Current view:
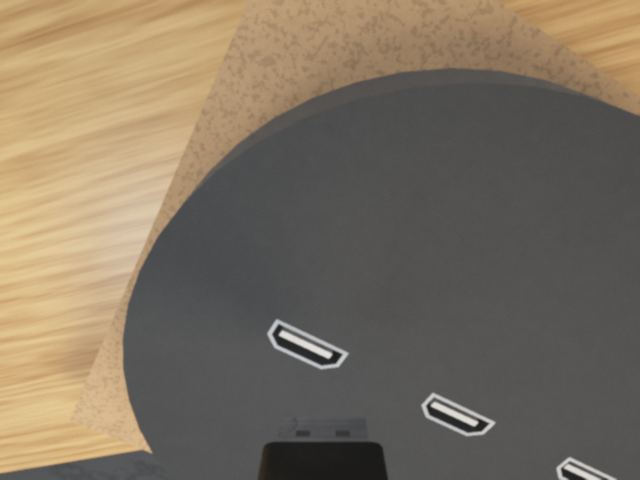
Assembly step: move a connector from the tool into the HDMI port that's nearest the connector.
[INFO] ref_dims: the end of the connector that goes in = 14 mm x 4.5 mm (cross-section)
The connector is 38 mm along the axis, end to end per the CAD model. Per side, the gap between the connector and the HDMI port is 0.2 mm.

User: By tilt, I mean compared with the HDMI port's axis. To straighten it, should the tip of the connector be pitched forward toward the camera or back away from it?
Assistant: The tip should be pitched forward toward the camera.
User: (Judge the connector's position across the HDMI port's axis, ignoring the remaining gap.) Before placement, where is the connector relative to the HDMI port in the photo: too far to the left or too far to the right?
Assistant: It's too far to the right.
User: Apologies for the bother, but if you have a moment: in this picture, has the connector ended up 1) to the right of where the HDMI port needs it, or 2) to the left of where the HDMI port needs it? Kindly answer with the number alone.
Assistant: 1
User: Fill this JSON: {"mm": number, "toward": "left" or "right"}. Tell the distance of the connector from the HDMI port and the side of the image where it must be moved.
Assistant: {"mm": 4, "toward": "left"}
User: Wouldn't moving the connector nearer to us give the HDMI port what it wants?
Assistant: Yes
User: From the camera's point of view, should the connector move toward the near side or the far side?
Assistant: Toward the near side.
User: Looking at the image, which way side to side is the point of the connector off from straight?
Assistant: Left
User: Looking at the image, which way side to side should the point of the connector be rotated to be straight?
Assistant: Right
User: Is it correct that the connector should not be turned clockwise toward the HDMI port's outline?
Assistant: No
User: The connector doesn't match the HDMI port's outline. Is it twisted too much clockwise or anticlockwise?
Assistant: anticlockwise
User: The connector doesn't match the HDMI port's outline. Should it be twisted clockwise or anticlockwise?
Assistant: clockwise
